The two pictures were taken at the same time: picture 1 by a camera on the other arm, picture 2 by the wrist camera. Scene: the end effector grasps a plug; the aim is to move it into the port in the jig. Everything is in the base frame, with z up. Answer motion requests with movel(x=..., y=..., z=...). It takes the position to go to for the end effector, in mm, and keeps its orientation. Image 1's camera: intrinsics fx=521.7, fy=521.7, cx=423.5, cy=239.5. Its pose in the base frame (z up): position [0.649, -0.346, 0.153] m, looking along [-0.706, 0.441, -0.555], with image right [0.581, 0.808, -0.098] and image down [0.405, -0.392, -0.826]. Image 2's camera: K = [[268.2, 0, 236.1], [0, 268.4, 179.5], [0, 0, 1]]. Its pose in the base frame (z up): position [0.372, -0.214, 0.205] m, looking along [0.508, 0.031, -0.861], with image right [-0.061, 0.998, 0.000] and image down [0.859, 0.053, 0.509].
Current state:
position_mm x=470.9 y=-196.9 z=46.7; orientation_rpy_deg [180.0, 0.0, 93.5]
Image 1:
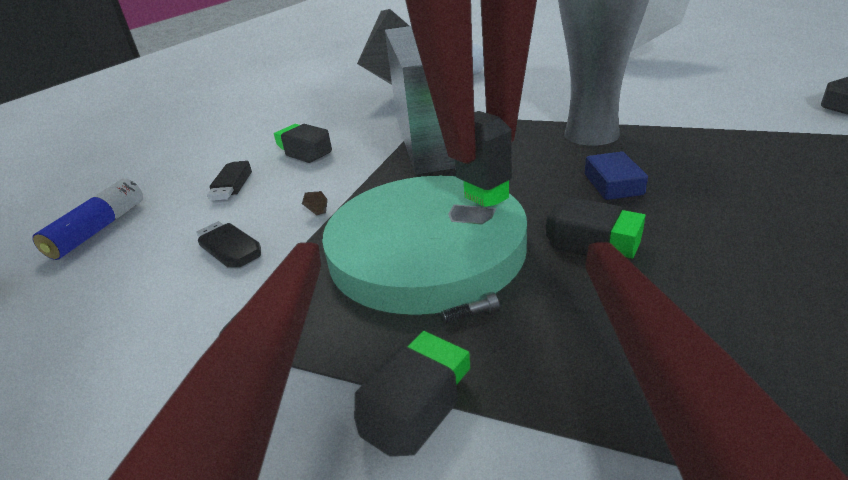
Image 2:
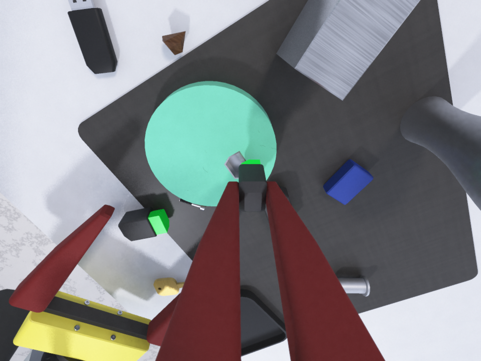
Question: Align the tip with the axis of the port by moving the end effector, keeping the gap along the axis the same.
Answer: movel(x=470.8, y=-206.3, z=46.7)
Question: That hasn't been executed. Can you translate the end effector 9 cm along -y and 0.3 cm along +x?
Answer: movel(x=473.9, y=-286.9, z=46.7)
